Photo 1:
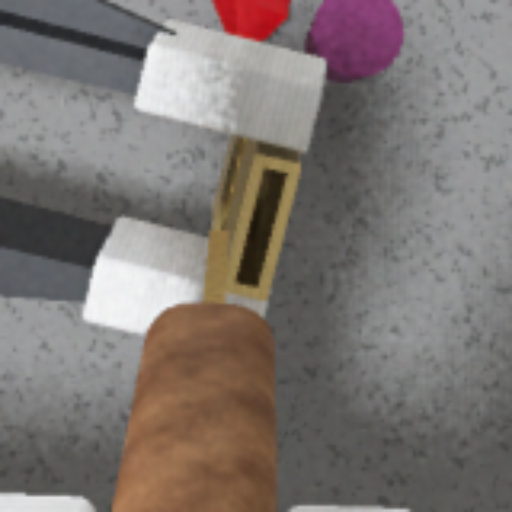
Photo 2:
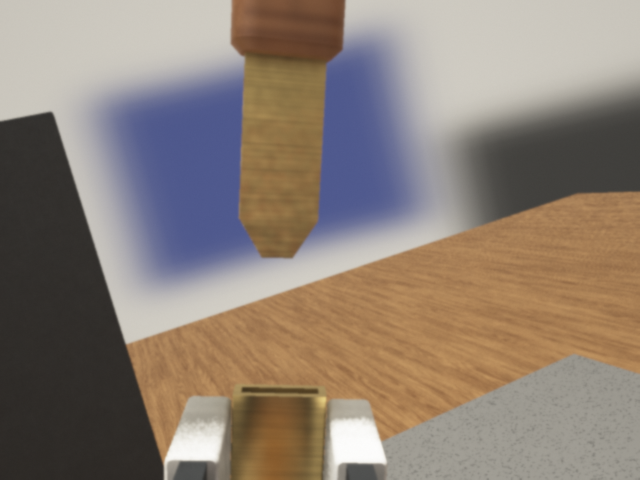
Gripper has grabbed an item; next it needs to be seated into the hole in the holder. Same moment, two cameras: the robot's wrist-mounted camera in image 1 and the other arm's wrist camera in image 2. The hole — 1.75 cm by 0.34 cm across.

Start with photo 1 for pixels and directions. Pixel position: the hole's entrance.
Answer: [261, 228]

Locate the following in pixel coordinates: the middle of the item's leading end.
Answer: [217, 274]

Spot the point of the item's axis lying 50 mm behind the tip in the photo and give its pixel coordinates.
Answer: [203, 434]

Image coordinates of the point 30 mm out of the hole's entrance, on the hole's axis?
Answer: [265, 295]

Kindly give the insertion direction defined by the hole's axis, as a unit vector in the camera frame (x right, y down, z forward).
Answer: [-0.07, -0.16, 0.98]

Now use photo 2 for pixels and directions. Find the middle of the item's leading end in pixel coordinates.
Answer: [276, 257]

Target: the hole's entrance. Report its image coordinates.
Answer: [280, 390]

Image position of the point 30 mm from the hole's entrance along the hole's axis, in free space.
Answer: [285, 259]

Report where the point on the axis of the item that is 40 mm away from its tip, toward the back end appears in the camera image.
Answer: [285, 60]

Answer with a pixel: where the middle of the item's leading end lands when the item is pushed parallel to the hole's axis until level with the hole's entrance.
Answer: [271, 401]

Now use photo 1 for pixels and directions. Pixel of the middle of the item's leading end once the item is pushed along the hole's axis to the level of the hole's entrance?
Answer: [218, 206]

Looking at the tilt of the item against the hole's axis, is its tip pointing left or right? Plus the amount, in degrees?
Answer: Right, 1 degree

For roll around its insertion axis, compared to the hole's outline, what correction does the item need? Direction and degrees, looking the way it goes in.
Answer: Clockwise 11°

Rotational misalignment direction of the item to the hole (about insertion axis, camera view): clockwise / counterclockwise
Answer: counterclockwise

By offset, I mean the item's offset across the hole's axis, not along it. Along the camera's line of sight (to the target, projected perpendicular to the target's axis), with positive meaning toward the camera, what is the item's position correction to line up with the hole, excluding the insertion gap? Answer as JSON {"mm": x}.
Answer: {"mm": -3.4}

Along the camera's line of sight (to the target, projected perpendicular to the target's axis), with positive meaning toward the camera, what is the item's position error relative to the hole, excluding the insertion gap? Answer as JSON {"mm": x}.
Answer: {"mm": 3.4}
